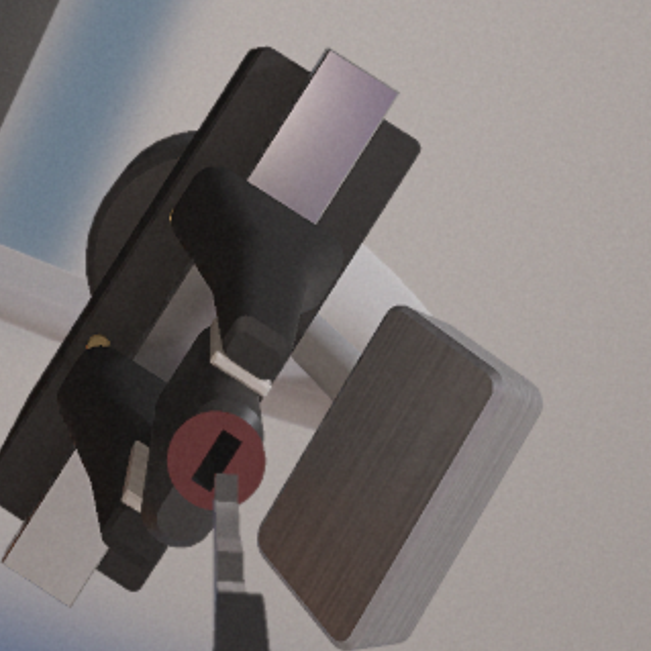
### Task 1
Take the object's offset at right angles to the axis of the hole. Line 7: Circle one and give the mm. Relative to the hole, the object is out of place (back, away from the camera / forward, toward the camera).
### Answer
Forward, toward the camera, 1.7 mm

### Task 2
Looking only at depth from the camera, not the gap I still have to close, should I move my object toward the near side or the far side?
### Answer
Toward the far side.

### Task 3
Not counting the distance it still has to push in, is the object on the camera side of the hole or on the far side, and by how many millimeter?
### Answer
On the camera side, 1.7 mm.

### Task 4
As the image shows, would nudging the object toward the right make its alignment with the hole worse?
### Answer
Yes

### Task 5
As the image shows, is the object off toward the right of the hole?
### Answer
Yes

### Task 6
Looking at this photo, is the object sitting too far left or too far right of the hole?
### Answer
It's sitting too far right.

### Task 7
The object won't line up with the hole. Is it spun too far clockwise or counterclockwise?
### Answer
It's spun 29° too far counterclockwise.
